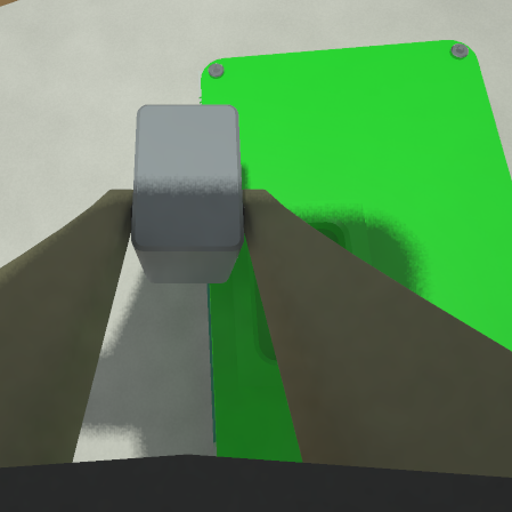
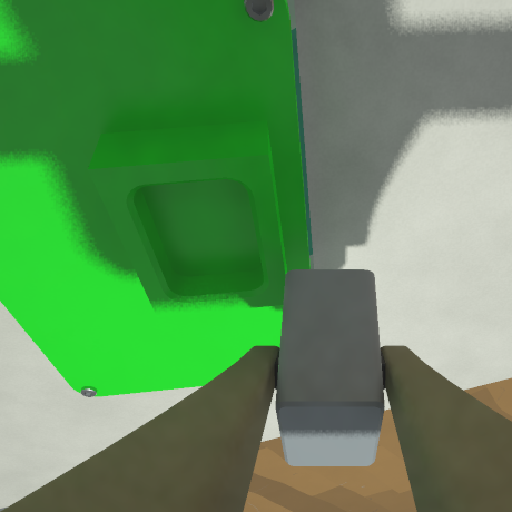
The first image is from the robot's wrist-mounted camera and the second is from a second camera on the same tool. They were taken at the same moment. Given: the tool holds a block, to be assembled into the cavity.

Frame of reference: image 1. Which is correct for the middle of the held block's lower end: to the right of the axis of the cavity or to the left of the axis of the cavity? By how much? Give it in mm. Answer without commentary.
29 mm left

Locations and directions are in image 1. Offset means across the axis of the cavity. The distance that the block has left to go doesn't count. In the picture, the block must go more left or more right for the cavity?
More right

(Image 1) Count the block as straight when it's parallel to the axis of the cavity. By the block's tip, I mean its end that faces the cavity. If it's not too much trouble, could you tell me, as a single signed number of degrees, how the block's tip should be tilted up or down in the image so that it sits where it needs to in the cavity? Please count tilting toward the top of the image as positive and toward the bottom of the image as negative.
+2°

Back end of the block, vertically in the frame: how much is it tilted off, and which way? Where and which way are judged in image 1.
2°, up

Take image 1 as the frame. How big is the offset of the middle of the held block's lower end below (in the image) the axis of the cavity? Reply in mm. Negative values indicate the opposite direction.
-15

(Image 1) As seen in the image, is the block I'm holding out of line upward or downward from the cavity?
upward

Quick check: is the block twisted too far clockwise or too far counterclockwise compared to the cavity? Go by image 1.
clockwise

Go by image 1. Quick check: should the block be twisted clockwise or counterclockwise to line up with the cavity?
counterclockwise

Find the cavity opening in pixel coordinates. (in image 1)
[303, 287]

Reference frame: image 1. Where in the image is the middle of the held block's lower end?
[187, 223]

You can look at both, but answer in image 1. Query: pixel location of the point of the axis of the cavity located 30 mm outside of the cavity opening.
[319, 267]

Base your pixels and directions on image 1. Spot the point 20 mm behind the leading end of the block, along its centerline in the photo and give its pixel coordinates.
[187, 198]

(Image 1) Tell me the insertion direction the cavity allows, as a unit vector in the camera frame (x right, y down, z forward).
[0.10, 0.36, 0.93]

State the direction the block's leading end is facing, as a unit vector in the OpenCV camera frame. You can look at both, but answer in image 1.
[0.00, 0.39, 0.92]

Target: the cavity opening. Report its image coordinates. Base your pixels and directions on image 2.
[204, 247]

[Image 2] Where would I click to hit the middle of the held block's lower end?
[330, 309]

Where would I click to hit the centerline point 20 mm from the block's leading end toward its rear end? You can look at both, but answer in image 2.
[330, 377]

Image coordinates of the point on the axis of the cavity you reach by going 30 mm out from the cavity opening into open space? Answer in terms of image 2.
[195, 349]

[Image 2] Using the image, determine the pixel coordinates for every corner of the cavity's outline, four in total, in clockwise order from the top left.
[126, 190], [245, 180], [266, 292], [172, 301]

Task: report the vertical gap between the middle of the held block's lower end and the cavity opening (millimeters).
9

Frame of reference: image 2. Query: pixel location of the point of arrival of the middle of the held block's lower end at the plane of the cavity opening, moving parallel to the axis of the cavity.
[326, 283]

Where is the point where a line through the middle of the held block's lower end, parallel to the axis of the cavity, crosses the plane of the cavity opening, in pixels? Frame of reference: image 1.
[191, 232]
